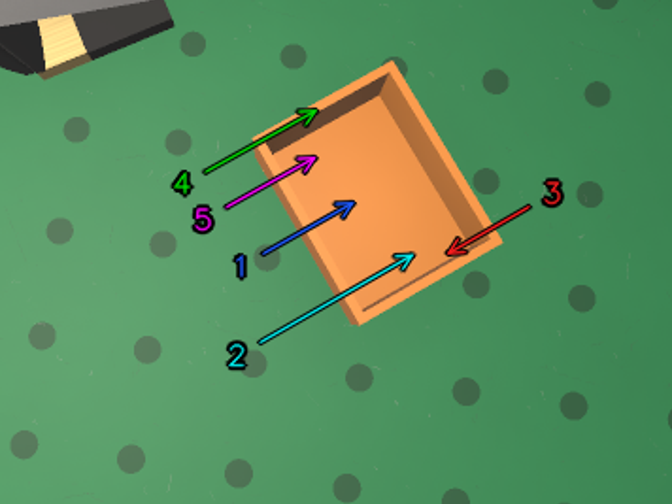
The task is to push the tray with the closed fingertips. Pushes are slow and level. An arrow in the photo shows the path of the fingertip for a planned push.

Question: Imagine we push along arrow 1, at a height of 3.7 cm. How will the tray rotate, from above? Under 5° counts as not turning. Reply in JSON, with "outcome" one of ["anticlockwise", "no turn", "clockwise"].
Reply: {"outcome": "no turn"}
